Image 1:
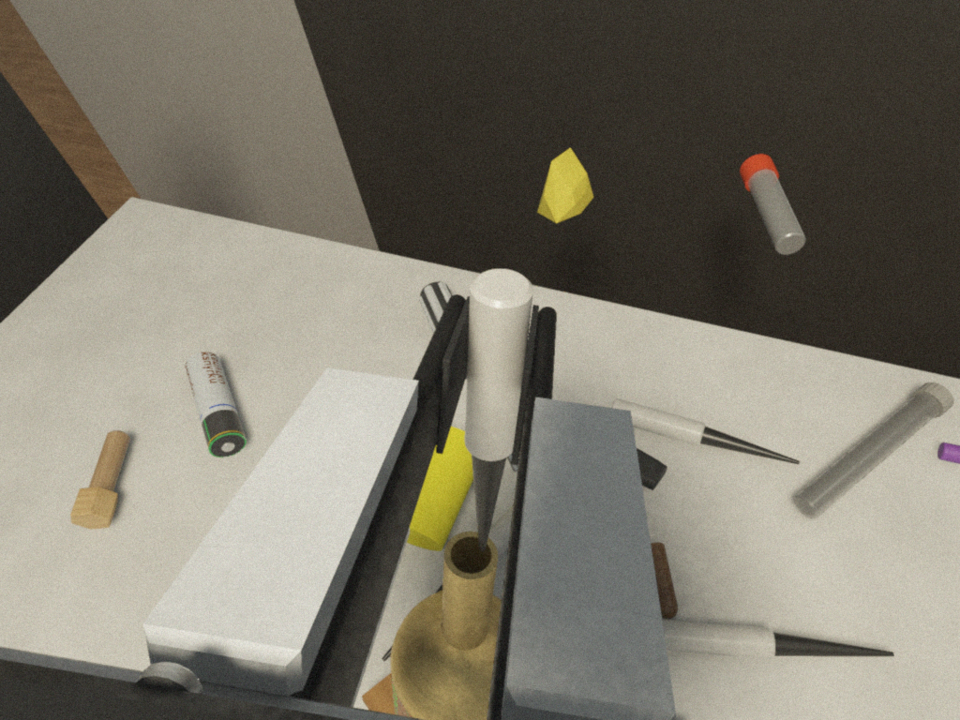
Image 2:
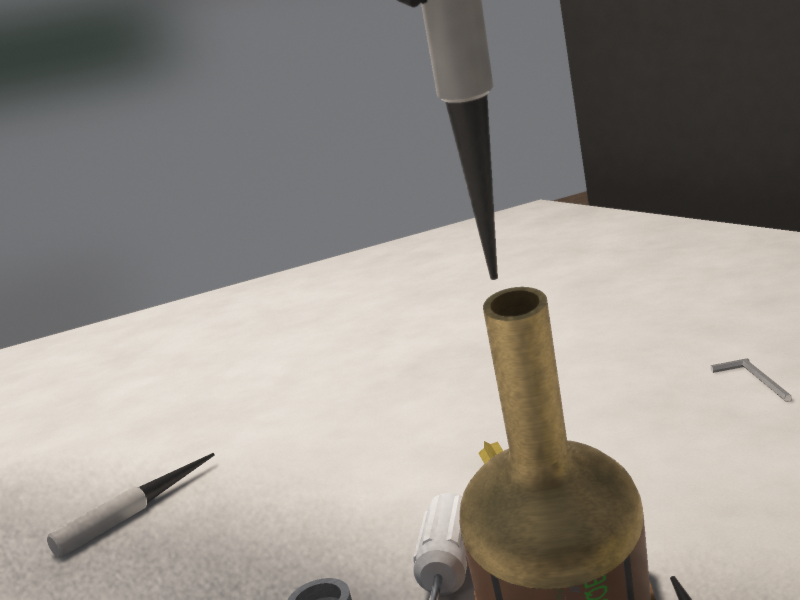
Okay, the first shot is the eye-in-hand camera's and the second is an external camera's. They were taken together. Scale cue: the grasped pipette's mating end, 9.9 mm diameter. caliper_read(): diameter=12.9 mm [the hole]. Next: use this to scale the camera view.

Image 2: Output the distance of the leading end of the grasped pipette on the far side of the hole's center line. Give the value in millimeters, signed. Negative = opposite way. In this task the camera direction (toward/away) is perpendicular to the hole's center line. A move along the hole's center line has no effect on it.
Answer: 0

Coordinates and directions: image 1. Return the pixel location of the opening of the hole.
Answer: x=471, y=554

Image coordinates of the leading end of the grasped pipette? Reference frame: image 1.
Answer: x=482, y=548

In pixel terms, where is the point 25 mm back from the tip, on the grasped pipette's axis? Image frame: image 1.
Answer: x=486, y=498

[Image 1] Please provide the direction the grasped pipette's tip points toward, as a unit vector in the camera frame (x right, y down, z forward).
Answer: [-0.04, 0.73, 0.68]

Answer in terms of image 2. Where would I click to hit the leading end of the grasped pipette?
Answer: x=494, y=278

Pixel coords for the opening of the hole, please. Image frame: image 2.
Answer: x=514, y=303

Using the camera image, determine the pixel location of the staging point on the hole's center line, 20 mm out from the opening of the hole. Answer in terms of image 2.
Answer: x=503, y=235

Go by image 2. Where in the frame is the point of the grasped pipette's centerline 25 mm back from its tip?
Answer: x=480, y=188

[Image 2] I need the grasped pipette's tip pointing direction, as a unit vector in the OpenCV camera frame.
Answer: [0.19, 0.85, 0.49]

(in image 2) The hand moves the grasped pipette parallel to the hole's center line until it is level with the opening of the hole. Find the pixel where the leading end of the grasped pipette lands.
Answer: x=499, y=306

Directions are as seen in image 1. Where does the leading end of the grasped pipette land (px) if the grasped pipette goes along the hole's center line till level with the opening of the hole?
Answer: x=480, y=563
